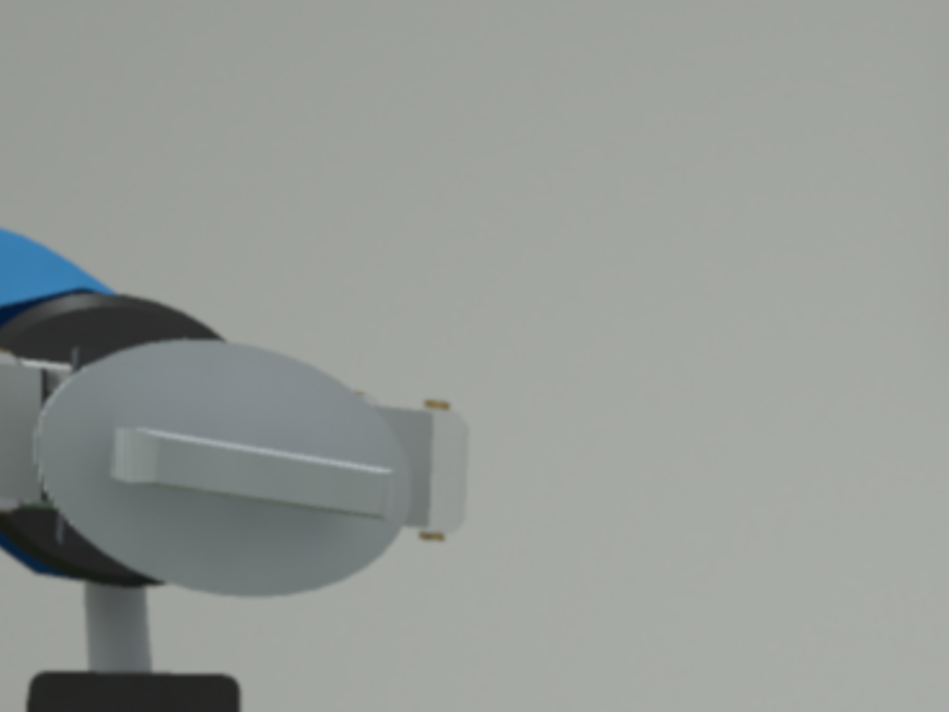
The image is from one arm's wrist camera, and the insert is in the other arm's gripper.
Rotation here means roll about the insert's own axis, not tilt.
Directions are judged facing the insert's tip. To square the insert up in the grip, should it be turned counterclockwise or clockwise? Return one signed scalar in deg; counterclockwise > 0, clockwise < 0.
4
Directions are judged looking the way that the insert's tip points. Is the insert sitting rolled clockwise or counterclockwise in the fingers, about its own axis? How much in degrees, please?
4° counterclockwise
